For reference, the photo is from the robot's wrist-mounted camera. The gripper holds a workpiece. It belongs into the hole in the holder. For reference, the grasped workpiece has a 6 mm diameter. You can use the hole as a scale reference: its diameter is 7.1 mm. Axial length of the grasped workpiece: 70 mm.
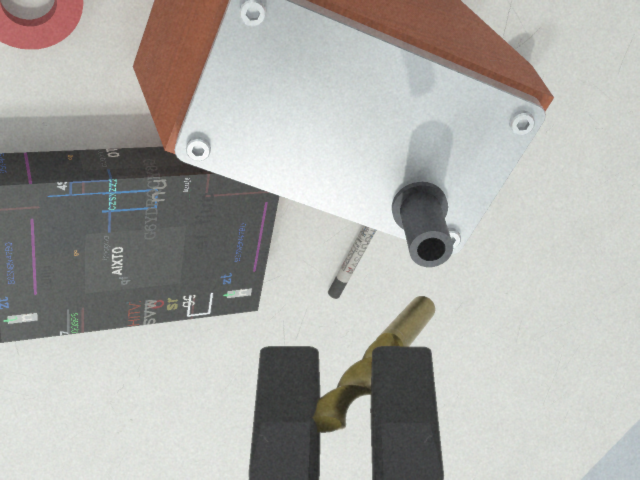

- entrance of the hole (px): (431, 249)
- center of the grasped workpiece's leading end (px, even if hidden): (423, 307)
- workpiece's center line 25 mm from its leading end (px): (396, 338)
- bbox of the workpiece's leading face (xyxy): [412, 297, 433, 317]
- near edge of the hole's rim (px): (428, 238)
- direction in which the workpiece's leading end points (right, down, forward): [0.33, -0.17, 0.93]
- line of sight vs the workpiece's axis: 19°
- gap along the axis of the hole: 18 mm
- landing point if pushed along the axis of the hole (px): (412, 262)
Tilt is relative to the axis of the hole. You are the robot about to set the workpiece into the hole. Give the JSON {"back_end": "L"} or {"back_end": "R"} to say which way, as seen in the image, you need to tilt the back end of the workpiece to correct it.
{"back_end": "R"}
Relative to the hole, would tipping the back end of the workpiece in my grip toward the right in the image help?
Yes
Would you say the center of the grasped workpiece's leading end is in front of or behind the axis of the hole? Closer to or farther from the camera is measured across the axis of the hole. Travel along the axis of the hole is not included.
behind
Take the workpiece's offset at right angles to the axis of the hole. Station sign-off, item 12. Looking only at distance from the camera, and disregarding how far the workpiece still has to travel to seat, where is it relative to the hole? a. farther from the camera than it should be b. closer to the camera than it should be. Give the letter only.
a
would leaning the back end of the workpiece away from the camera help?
yes
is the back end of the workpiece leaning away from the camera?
no
